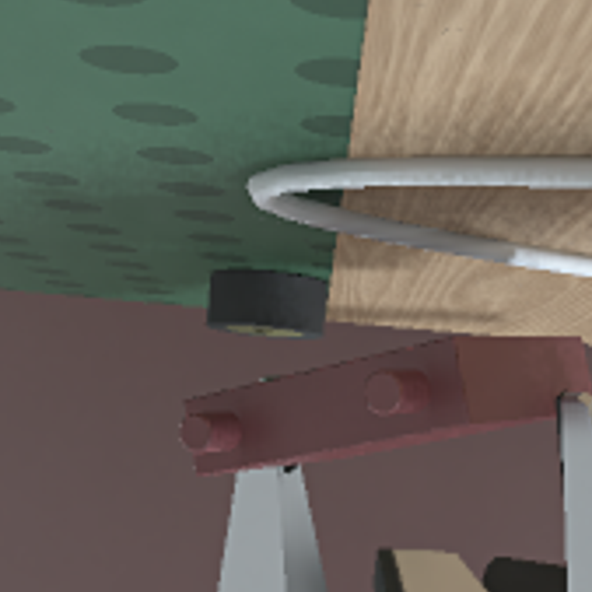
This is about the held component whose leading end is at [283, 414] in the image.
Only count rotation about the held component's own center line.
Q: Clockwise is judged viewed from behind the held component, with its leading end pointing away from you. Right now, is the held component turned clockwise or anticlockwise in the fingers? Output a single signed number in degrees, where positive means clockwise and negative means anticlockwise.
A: 14

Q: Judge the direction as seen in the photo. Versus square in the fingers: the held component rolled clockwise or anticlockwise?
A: anticlockwise

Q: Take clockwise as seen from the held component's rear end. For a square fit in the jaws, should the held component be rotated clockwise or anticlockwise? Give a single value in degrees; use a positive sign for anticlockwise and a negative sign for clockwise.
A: 14

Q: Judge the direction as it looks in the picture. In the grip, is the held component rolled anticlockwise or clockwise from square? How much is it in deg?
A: anticlockwise, 14°
